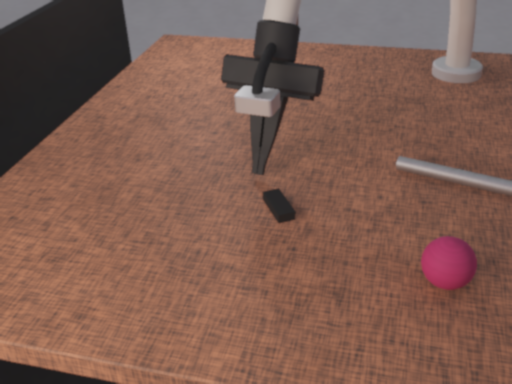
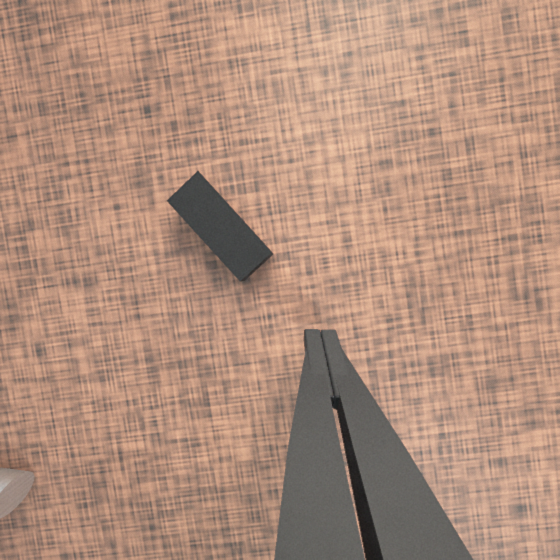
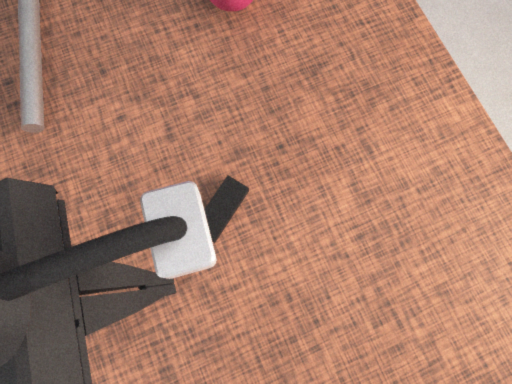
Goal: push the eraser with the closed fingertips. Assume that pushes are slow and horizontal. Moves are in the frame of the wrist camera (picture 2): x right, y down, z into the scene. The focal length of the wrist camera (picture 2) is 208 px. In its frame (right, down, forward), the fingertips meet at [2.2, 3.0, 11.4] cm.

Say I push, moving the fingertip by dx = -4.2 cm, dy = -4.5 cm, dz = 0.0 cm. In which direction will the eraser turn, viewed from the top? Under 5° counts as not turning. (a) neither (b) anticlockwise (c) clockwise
a
